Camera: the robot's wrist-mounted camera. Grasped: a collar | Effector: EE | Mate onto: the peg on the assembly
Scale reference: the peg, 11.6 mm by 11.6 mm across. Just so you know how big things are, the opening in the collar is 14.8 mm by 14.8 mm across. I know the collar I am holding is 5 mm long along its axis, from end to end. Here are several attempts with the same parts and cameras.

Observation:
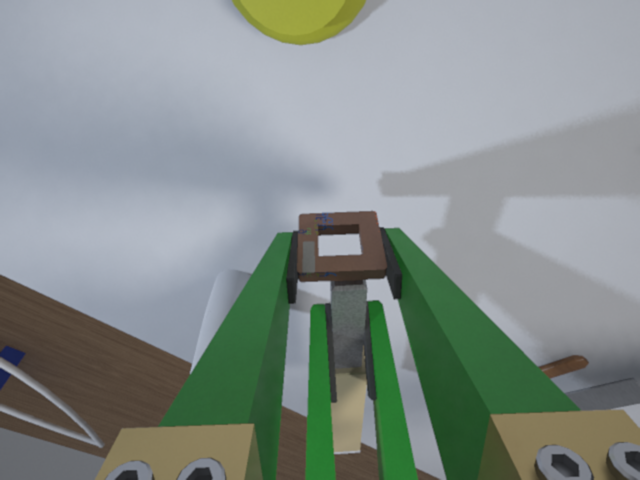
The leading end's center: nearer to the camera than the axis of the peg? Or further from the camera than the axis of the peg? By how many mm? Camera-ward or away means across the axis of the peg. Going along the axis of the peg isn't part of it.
Further, 11.2 mm
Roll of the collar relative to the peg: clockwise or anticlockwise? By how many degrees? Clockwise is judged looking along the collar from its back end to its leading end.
Clockwise, 1.6 deg
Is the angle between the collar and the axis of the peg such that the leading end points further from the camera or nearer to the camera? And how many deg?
0.0 deg
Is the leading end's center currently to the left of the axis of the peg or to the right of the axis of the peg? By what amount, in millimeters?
Left, 2.8 mm
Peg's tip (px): (347, 274)
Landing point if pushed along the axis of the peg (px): (339, 249)

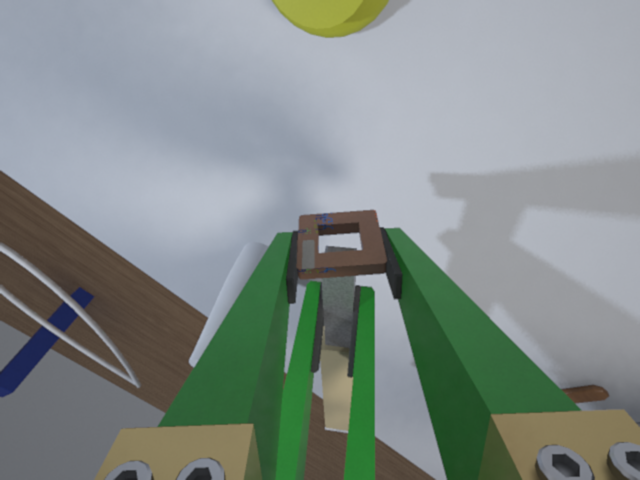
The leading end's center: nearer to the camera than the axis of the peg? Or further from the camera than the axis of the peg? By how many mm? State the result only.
Further, 1.4 mm
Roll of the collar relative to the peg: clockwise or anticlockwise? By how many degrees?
Anticlockwise, 10.0 deg
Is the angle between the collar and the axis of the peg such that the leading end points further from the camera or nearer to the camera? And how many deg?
Nearer, 5.1 deg
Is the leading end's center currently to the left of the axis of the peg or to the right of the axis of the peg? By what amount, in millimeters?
Right, 0.2 mm
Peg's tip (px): (339, 256)
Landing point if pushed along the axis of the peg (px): (340, 253)

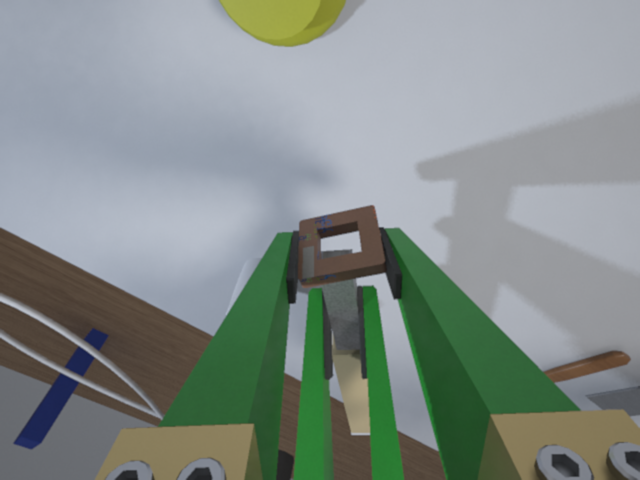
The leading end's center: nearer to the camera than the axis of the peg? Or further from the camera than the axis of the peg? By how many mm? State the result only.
Further, 1.9 mm
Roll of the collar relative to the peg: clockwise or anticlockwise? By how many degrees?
Anticlockwise, 4.3 deg
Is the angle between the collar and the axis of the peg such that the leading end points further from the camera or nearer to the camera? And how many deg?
Nearer, 0.8 deg
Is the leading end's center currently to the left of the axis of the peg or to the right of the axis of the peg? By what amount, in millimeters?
Right, 2.6 mm
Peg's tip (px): (335, 259)
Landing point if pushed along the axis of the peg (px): (342, 254)
